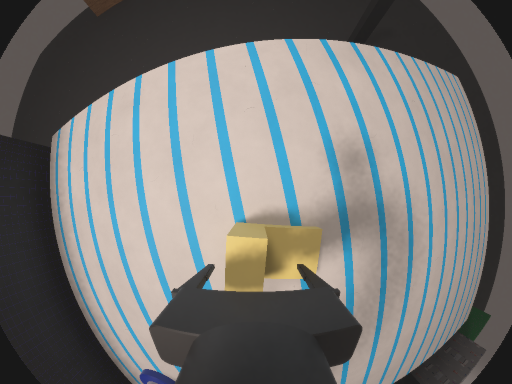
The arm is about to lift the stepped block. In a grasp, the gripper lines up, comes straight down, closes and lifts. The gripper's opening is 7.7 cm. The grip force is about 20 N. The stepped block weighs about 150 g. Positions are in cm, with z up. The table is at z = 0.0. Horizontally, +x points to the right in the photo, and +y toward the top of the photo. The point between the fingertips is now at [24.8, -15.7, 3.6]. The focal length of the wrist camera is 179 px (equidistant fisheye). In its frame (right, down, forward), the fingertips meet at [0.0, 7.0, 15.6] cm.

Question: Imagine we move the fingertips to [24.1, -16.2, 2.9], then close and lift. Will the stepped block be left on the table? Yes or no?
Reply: No

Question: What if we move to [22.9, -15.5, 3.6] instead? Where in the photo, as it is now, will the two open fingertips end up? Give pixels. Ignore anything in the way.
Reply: [195, 262] and [276, 264]

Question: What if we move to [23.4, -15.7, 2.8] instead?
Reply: [202, 262] and [280, 263]

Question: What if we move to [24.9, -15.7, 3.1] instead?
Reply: [216, 264] and [296, 264]

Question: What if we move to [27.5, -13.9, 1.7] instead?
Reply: [243, 244] and [317, 242]

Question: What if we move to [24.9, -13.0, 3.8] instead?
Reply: [213, 239] and [298, 239]
